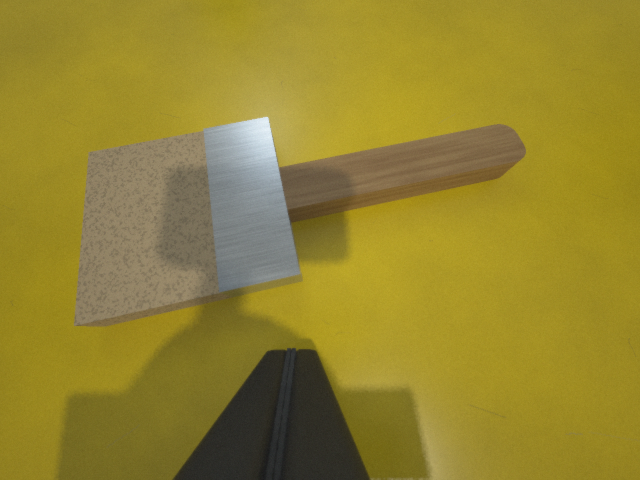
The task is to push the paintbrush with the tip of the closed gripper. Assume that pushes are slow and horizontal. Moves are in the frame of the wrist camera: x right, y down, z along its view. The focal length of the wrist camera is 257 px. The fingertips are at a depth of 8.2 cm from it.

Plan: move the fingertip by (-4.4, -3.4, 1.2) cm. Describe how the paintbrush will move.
It slides, and turns clockwise by about 15° (seen from above).
